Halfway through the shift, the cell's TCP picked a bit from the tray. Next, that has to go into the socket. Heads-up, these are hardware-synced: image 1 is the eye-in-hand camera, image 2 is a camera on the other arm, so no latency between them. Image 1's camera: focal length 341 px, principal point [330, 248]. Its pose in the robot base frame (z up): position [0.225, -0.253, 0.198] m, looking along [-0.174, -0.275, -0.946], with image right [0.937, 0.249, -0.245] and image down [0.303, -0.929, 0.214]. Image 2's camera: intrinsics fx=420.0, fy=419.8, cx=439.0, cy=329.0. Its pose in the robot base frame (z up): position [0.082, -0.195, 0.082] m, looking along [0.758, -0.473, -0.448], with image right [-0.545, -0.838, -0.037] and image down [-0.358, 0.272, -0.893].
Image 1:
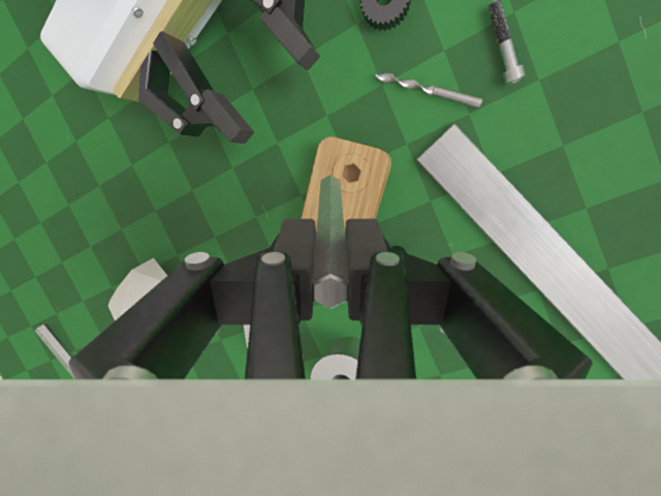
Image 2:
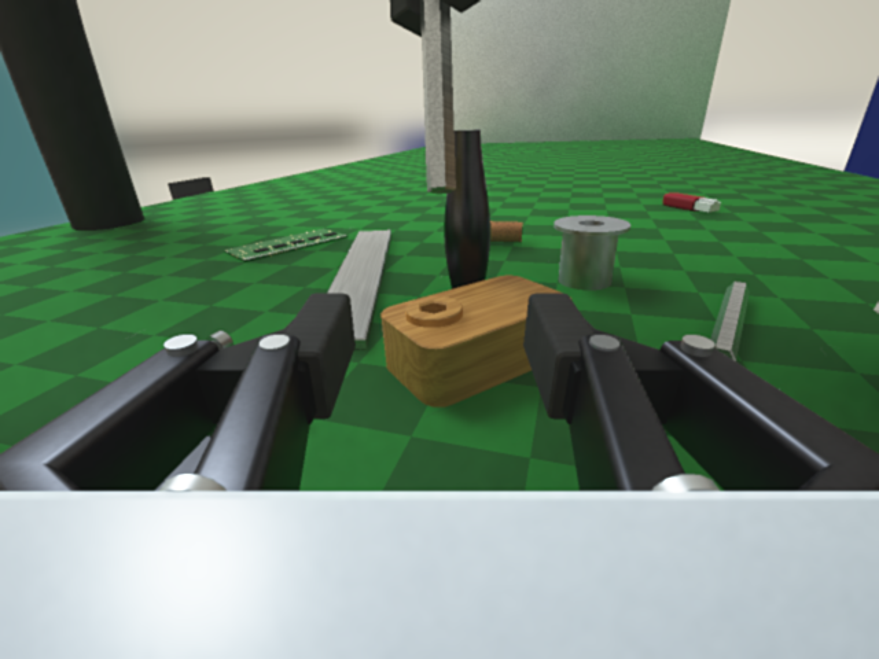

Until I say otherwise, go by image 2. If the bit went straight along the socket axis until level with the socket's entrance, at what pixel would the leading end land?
[445, 303]
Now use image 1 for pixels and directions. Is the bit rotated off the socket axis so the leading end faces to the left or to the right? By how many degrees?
14° left
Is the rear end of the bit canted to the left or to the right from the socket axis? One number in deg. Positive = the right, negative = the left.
14
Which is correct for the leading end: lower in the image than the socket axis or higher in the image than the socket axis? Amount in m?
0.004 m lower
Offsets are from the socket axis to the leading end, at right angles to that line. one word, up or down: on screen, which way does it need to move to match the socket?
up
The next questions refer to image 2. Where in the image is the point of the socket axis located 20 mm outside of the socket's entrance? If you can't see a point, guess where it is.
[431, 248]
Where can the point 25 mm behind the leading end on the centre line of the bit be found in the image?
[438, 105]
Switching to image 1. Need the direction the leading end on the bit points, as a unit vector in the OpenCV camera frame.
[0.00, -0.47, 0.88]
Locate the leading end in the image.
[330, 185]
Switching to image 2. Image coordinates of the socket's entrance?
[433, 306]
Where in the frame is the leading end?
[441, 191]
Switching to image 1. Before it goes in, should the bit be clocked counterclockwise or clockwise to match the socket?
clockwise
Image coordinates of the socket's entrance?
[351, 173]
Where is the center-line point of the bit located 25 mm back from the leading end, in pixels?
[330, 207]
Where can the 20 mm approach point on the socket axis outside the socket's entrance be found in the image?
[342, 173]
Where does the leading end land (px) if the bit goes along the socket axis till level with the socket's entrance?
[348, 182]
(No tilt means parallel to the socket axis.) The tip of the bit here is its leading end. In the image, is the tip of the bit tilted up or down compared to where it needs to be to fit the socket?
up
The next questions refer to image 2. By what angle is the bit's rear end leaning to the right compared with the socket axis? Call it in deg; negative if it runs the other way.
0
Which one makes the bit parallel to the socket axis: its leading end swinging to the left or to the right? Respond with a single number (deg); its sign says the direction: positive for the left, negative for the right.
0
